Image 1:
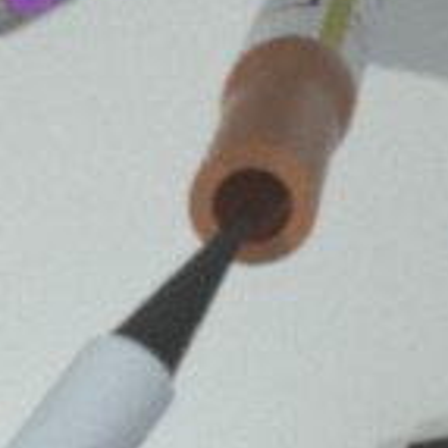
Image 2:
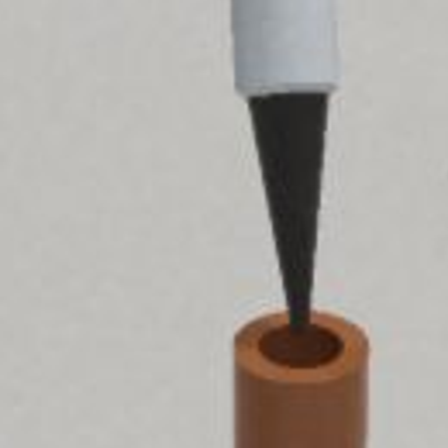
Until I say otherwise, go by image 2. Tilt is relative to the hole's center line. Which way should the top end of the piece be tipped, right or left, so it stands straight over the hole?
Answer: It should be tipped right.
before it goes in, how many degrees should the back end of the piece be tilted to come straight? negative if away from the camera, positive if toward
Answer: +31.7°
